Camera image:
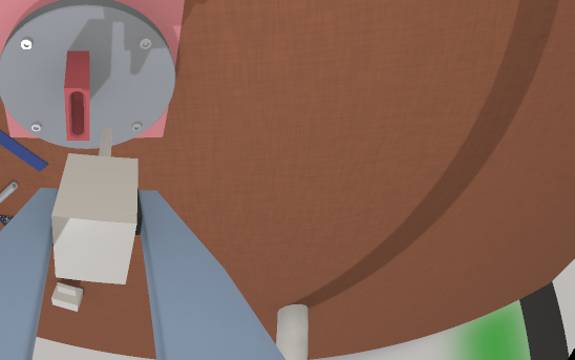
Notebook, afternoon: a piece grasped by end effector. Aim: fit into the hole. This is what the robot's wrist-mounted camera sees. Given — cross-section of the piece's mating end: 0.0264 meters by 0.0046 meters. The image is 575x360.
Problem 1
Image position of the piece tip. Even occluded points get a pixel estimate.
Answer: (106, 149)
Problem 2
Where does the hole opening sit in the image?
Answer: (77, 116)
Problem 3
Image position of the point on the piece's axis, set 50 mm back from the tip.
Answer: (95, 233)
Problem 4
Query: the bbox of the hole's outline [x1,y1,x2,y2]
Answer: [70, 93, 83, 136]
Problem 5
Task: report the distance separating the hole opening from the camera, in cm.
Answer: 16.8 cm
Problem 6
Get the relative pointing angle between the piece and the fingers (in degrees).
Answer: 11°
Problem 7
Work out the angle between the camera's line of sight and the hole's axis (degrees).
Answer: 42°
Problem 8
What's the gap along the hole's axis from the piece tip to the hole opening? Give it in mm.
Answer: 10.8 mm
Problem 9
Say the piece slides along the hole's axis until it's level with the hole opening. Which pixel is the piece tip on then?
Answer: (105, 133)
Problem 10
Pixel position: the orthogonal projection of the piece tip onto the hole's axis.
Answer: (77, 132)
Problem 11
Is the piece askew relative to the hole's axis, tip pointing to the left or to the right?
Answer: Right
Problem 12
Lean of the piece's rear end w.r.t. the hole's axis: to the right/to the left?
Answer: Left
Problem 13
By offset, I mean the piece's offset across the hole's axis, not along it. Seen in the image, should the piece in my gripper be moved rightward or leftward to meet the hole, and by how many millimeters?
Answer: Leftward, 13.1 mm
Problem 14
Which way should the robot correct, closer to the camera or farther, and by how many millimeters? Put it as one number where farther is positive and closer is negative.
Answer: -11.8 mm
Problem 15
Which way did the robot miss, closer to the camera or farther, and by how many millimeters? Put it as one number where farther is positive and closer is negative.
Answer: +11.8 mm
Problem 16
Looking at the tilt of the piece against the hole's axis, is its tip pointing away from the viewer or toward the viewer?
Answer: Away
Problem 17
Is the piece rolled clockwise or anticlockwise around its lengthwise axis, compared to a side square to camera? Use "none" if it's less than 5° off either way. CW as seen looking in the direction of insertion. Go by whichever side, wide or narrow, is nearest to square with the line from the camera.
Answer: none
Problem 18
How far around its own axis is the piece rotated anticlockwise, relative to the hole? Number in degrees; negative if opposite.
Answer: 0
